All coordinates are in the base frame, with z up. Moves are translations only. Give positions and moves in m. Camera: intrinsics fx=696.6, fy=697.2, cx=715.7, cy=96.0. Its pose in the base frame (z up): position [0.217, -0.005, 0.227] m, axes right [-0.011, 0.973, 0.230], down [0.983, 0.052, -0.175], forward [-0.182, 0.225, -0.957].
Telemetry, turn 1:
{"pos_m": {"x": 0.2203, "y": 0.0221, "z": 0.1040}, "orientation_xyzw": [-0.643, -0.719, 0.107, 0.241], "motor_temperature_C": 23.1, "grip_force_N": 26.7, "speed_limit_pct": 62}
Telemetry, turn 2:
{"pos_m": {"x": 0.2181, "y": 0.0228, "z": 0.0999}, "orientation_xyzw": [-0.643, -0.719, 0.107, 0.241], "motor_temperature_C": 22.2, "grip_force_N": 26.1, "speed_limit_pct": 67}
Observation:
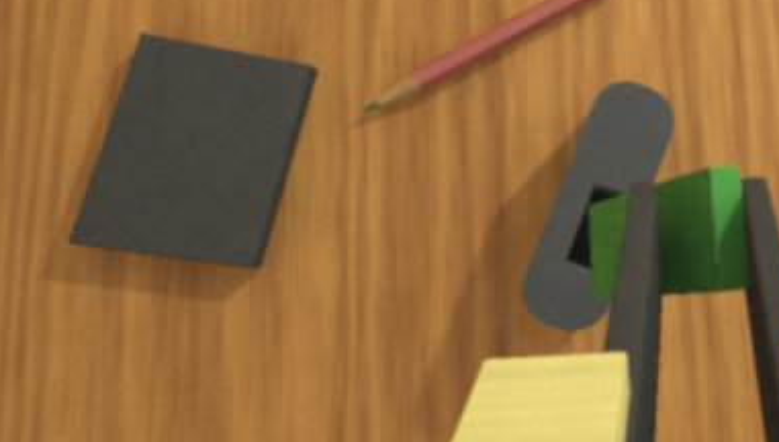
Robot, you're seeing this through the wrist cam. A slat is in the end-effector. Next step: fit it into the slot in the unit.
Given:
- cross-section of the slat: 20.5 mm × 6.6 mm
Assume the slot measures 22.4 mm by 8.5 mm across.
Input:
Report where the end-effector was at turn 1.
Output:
{"x": 0.2203, "y": 0.0221, "z": 0.1040}
